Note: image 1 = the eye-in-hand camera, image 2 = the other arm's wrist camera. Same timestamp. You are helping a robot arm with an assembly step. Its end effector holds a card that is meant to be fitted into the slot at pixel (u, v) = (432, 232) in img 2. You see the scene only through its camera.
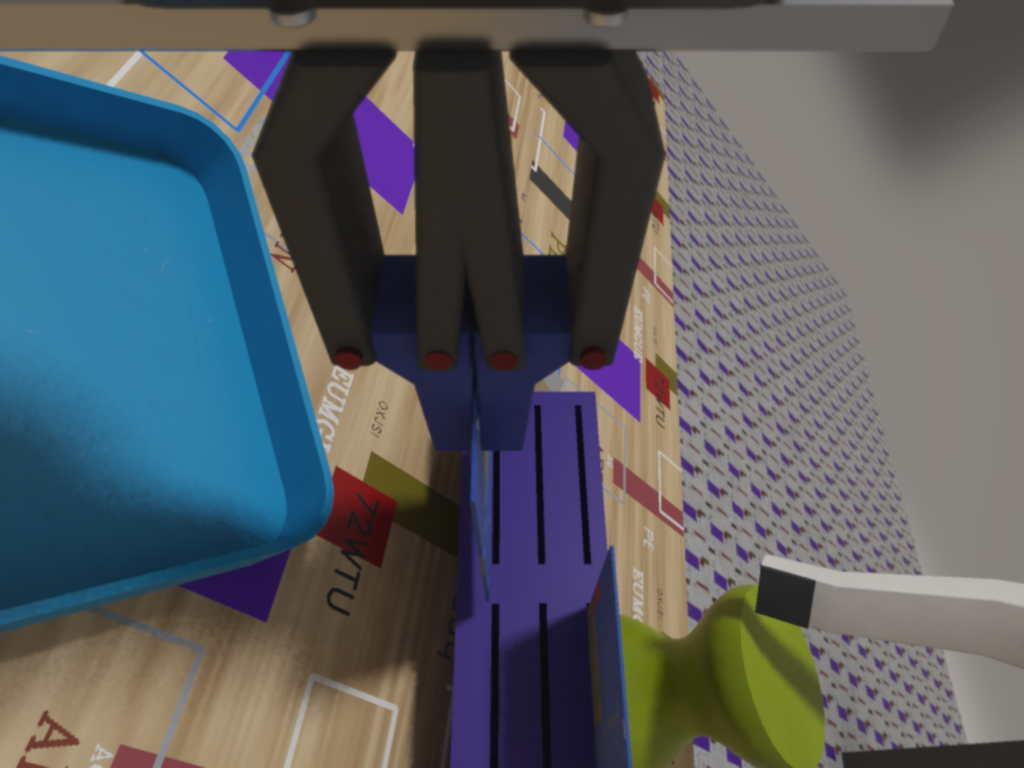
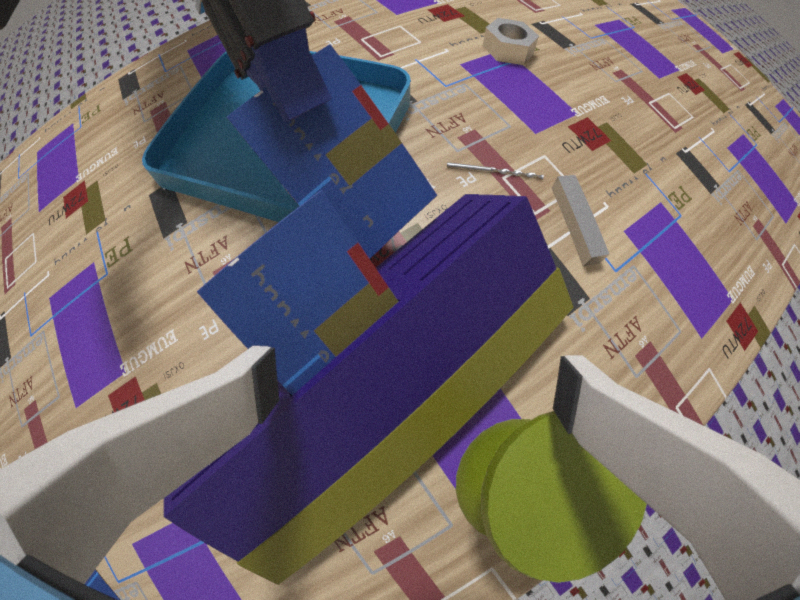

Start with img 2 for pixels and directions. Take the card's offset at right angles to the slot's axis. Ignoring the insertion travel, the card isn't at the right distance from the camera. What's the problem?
It's too close to the camera.
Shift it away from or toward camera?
Away
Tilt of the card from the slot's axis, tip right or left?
right
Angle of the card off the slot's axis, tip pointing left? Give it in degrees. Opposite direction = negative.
-4
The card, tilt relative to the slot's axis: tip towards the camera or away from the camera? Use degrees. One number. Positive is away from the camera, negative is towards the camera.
1
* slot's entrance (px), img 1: (496, 479)
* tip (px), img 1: (489, 508)
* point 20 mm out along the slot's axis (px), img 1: (495, 451)
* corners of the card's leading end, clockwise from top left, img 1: (489, 429), (491, 429), (489, 596), (486, 596)
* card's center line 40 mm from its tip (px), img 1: (484, 457)
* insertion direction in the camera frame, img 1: [0.00, 0.53, 0.85]
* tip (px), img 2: (397, 232)
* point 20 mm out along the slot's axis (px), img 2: (411, 197)
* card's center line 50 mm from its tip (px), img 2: (331, 143)
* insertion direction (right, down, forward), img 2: [0.50, 0.73, 0.47]
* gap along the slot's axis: 0.010 m
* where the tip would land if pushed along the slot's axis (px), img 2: (409, 250)
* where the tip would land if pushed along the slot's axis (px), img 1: (489, 521)
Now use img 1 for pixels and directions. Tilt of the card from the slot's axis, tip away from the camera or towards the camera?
away
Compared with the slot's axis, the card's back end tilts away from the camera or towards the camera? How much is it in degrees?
towards, 4°
